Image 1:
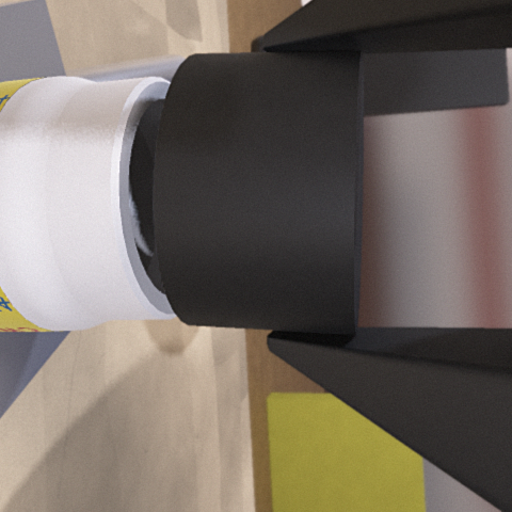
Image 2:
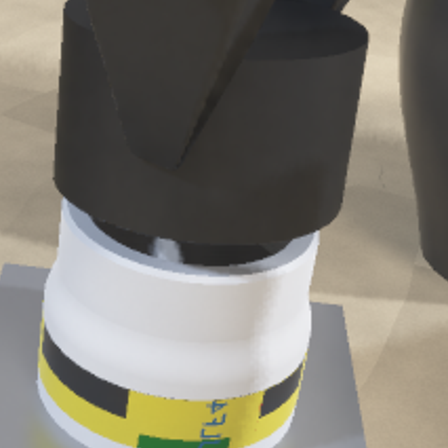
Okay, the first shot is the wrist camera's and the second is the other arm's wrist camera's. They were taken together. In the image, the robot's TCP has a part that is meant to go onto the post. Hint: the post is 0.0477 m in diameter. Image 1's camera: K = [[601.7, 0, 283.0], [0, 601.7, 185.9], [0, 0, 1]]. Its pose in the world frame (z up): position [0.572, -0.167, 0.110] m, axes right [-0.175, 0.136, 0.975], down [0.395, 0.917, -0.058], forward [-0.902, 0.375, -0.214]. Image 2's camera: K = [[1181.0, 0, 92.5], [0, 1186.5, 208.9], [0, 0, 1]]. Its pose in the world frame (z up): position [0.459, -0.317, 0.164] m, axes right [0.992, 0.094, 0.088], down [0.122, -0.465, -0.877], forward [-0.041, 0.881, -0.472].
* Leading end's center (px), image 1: (201, 189)
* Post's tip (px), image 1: (174, 197)
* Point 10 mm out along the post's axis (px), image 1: (222, 194)
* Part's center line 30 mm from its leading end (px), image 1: (355, 192)
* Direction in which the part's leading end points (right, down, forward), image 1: [-0.99, -0.02, 0.15]
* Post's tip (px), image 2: (190, 210)
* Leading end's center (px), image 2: (196, 185)
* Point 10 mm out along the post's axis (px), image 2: (197, 162)
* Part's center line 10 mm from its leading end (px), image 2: (202, 133)
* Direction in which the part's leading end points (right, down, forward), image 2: [-0.07, 0.92, 0.39]
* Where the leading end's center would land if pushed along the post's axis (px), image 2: (192, 214)
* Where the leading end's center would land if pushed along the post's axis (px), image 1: (172, 191)
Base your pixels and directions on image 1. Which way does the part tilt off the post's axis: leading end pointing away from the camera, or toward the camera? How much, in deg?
Toward, 3°
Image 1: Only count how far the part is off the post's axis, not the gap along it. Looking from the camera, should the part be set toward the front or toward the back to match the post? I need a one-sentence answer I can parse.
It should be set toward the back.
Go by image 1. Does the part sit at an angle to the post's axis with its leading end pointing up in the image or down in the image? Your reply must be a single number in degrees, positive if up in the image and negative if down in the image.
4
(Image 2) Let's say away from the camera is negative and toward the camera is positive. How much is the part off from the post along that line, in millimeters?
+1.4 mm
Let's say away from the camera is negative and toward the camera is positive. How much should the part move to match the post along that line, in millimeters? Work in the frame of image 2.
-1.4 mm
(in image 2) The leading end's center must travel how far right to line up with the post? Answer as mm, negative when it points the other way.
-0.3
